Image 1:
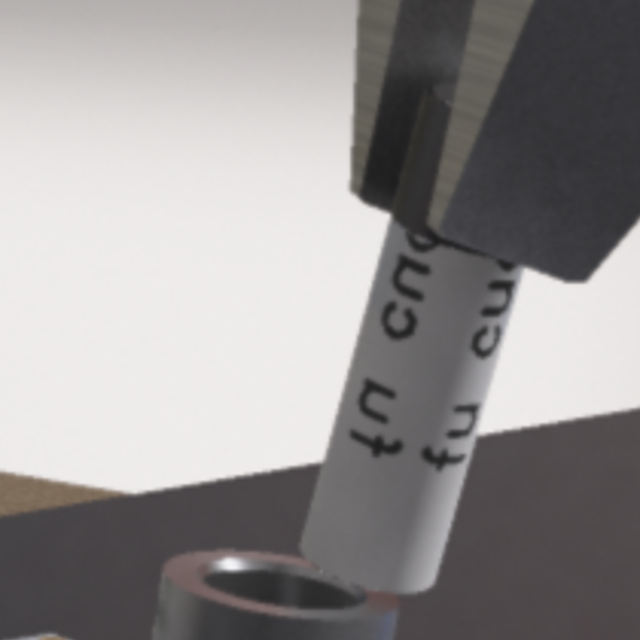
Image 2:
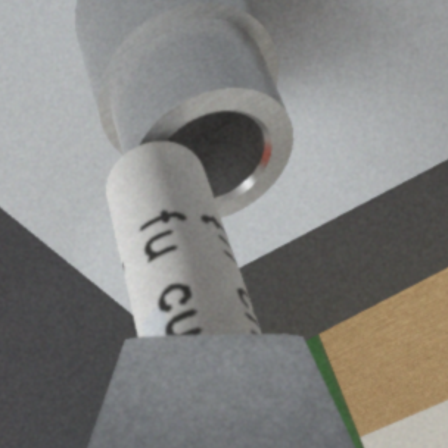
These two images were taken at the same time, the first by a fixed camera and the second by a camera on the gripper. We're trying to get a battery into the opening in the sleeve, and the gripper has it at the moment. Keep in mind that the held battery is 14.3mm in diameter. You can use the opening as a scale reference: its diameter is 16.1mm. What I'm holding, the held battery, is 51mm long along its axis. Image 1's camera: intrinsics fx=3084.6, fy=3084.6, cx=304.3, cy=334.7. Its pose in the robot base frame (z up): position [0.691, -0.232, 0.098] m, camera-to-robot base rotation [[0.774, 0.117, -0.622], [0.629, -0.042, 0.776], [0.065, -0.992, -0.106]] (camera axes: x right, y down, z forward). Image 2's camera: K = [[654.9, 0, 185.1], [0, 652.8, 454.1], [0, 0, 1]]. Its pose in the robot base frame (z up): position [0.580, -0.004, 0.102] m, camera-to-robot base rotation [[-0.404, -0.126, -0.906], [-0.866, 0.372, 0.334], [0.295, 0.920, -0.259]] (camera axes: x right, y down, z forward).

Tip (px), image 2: [155, 186]
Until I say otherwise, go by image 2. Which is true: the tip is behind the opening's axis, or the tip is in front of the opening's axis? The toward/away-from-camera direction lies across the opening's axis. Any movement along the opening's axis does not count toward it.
In front
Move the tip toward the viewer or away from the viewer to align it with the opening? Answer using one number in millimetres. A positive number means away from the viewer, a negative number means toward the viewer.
+2
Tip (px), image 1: [366, 565]
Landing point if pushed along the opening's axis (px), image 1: [363, 587]
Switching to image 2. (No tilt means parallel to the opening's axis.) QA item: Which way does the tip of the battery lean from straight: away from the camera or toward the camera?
The tip leans 10° away from the camera.
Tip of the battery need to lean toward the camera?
Yes
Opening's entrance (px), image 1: [281, 584]
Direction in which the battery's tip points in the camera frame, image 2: [-0.21, -0.84, 0.50]
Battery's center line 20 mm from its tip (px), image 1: [416, 386]
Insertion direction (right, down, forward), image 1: [-0.15, 0.97, 0.17]
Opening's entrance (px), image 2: [213, 163]
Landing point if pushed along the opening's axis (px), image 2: [151, 174]
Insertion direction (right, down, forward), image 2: [-0.25, -0.90, 0.35]
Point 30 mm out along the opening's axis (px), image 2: [274, 335]
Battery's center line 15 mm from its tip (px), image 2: [176, 258]
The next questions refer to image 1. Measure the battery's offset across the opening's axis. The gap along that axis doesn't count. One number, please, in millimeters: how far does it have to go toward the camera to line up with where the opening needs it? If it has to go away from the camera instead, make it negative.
+4 mm
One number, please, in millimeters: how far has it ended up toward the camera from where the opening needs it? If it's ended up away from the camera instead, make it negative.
-4 mm
